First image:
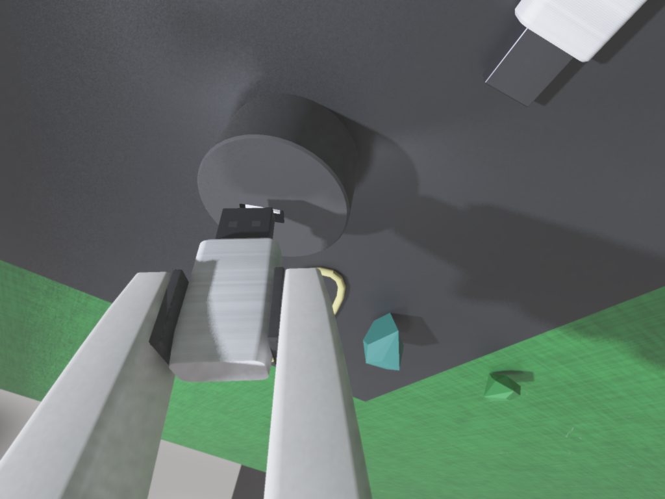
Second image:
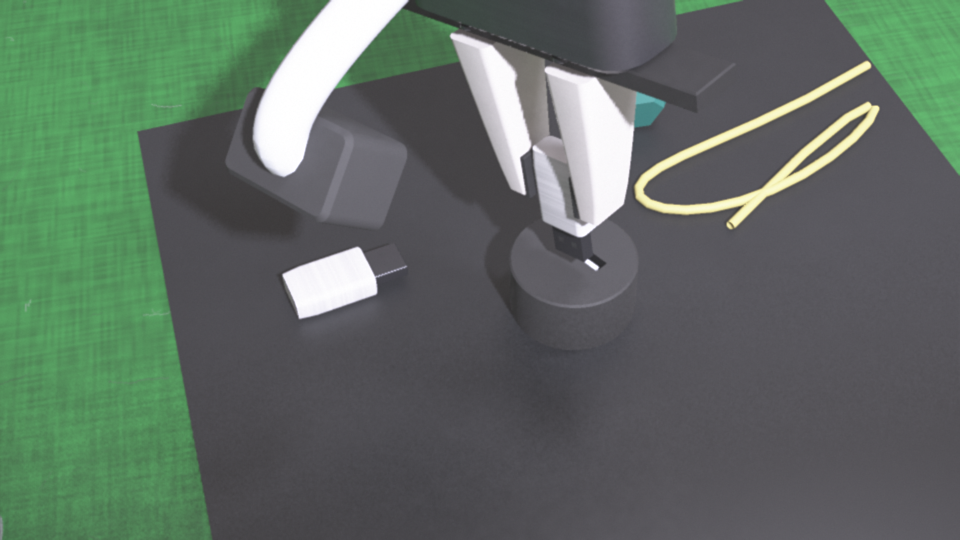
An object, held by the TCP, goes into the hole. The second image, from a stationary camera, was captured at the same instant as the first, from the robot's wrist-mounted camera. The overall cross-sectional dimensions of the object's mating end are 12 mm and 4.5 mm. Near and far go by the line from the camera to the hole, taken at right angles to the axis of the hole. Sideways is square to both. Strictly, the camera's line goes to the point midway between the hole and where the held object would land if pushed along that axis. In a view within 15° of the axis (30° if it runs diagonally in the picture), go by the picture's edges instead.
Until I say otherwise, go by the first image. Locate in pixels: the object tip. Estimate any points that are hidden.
(249,214)
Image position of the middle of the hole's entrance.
(262,213)
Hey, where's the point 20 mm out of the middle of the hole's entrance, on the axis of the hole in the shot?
(237,270)
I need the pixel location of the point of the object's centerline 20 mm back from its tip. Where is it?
(237,280)
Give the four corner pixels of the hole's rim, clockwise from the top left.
(239,203), (283,210), (284,223), (241,216)
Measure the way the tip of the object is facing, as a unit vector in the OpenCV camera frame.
[-0.03, -0.75, 0.66]
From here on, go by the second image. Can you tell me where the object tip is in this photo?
(574,252)
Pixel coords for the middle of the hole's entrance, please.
(587,257)
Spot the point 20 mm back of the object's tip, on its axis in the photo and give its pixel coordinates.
(567,201)
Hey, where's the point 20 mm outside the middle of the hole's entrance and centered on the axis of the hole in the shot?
(589,213)
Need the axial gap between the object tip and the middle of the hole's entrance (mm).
8
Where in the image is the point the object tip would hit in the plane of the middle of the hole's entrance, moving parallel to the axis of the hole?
(573,268)
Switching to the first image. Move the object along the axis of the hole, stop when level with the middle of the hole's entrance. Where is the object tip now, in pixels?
(258,194)
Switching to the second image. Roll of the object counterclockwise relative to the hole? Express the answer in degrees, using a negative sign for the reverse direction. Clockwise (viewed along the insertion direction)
4
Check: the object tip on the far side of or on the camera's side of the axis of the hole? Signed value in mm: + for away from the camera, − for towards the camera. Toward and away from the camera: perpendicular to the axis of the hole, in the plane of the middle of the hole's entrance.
-5
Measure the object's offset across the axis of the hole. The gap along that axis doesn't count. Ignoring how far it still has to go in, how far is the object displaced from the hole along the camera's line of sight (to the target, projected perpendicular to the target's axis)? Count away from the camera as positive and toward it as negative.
-5 mm
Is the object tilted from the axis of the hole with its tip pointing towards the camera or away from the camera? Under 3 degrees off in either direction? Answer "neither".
towards
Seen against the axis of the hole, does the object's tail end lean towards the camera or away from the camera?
away
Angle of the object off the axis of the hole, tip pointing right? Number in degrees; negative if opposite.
8
